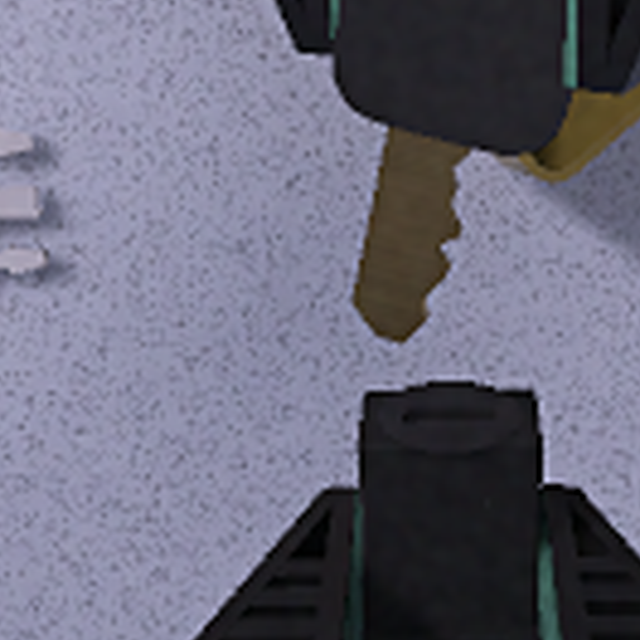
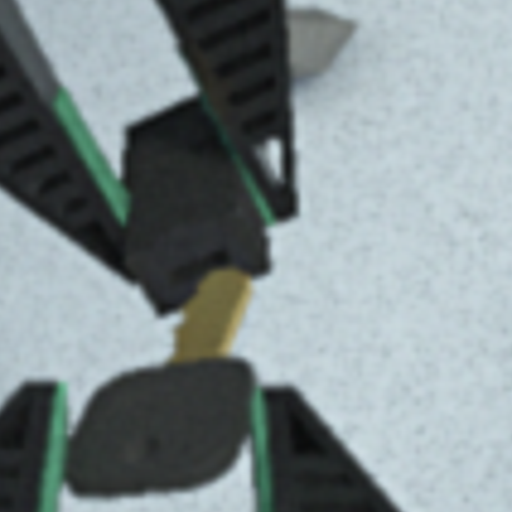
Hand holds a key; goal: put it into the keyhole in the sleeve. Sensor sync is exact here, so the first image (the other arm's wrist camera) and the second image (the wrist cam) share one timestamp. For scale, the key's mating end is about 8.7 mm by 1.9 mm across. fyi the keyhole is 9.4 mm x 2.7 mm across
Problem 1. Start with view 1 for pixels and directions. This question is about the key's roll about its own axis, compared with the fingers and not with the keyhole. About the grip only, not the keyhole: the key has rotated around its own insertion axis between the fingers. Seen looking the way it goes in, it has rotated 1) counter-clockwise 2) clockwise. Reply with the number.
1

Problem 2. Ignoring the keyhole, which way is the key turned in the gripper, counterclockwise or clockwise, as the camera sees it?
It's turned counterclockwise in the gripper.

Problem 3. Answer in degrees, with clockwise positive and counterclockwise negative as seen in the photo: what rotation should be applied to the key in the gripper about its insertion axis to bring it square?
+21°

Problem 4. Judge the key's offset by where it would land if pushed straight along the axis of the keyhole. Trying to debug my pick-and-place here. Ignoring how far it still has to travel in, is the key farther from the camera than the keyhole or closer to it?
Closer

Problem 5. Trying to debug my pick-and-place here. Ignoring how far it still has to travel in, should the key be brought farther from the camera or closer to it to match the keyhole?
Farther

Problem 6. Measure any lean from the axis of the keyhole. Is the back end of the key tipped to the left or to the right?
right

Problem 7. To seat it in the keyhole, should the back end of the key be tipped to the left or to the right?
left

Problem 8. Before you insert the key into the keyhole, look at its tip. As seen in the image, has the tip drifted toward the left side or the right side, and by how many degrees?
The left side, 13 degrees

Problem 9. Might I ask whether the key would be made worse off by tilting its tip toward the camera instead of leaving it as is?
No

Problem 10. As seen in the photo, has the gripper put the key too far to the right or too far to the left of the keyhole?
It has put it too far to the left.
